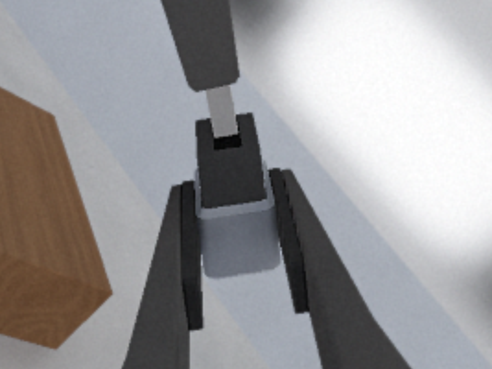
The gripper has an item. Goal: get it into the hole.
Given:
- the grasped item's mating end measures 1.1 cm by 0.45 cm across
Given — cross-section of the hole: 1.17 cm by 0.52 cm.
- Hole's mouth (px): (226,135)
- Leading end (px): (225,124)
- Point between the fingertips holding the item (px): (213,68)
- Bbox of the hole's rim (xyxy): [211, 120, 242, 150]
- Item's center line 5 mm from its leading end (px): (220,100)
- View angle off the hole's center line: 65°
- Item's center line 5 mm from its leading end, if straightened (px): (222,100)
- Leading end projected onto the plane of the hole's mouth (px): (225,127)
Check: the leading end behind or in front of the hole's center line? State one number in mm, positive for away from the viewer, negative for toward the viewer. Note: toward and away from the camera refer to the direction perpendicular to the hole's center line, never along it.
3.6
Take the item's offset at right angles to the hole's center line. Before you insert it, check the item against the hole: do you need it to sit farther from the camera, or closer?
Closer
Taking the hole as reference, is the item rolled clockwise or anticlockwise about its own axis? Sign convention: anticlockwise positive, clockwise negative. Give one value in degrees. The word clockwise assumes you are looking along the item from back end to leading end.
0
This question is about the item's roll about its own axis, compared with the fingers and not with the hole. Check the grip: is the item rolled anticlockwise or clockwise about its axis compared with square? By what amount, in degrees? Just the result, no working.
0°
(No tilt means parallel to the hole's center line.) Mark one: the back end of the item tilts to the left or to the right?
left
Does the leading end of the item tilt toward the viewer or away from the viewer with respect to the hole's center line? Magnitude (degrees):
1° away
